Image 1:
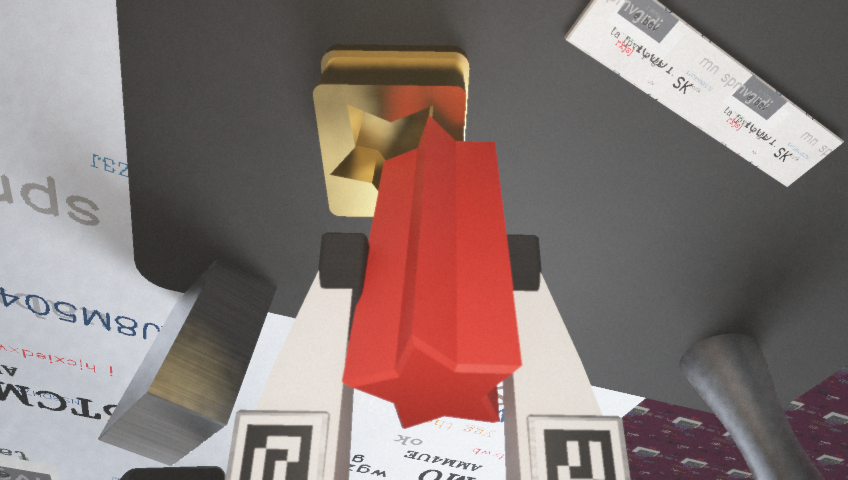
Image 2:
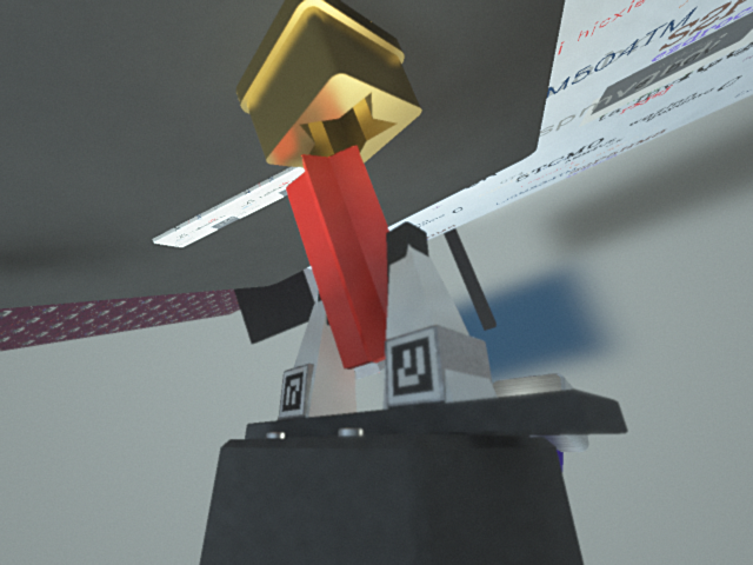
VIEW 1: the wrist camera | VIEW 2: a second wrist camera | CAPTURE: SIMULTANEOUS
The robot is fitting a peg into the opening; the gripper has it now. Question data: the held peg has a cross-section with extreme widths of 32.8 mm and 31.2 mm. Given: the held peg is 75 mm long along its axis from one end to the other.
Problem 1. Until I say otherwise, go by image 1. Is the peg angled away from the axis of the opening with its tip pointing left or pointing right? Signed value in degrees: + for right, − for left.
1
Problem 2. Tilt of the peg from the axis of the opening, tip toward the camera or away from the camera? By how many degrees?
Toward, 4 degrees
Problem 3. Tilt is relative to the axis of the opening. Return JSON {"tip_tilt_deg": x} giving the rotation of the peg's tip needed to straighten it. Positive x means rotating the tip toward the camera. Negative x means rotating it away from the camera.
{"tip_tilt_deg": -4}
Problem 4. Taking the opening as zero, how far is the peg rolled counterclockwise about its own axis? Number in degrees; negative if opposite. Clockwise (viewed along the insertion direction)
-22
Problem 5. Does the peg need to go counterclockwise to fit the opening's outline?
Yes
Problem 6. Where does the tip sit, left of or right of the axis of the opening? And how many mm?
Right, 15.2 mm
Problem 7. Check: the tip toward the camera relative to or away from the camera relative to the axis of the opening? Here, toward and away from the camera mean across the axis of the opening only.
Toward
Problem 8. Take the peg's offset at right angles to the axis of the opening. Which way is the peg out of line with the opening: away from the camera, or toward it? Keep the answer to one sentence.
It is out of line toward the camera.
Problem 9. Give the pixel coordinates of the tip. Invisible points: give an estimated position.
x=442, y=164
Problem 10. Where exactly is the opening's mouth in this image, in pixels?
x=392, y=157
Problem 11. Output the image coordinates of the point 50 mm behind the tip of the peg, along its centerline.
x=438, y=291
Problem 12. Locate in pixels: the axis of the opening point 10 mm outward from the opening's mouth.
x=389, y=174
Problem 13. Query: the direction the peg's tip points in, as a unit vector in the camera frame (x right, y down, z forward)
[0.05, -0.68, 0.73]
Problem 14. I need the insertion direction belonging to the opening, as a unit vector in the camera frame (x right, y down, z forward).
[0.02, -0.63, 0.77]
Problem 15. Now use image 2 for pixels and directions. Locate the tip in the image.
x=325, y=170
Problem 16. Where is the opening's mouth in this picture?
x=345, y=136
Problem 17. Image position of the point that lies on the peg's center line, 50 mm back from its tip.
x=367, y=288
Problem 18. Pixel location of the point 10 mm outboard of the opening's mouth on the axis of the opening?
x=355, y=160
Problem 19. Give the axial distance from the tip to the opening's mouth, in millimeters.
4.3 mm
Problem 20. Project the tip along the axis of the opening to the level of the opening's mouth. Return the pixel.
x=322, y=160
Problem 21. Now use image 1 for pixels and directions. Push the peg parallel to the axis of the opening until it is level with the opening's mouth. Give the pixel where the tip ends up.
x=442, y=157
